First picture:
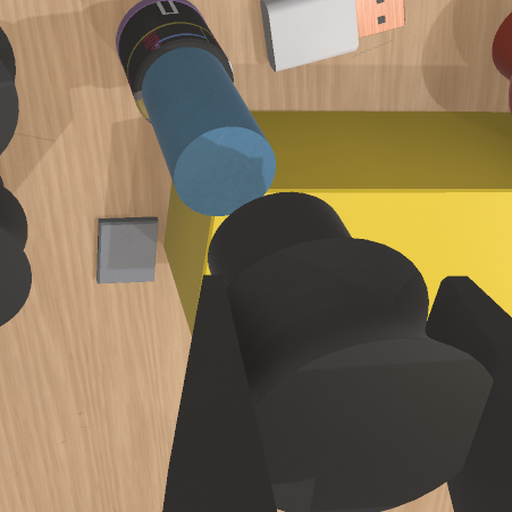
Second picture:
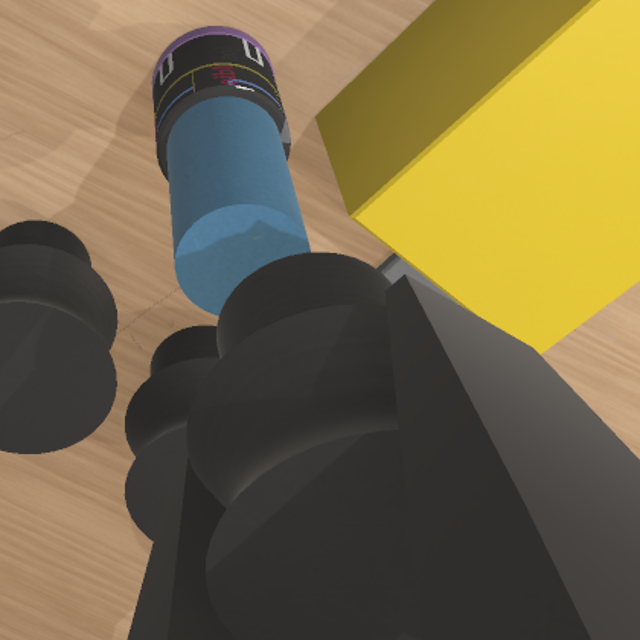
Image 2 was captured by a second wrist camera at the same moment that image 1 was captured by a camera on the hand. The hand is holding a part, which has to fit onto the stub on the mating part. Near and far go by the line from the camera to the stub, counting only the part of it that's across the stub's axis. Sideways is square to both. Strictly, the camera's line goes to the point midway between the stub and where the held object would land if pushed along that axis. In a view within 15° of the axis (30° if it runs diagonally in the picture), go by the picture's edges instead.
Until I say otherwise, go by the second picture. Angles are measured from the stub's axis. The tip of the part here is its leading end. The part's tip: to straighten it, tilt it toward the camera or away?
Away, by 1.6°.

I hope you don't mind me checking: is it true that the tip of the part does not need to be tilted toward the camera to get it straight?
Yes

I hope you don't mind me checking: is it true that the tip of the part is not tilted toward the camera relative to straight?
No

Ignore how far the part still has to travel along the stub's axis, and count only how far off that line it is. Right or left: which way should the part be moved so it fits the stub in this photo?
left

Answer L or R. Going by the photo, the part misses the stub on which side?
R

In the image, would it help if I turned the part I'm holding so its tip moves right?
Yes

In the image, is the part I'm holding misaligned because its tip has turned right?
No

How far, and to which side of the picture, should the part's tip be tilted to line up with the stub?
2.4° to the right
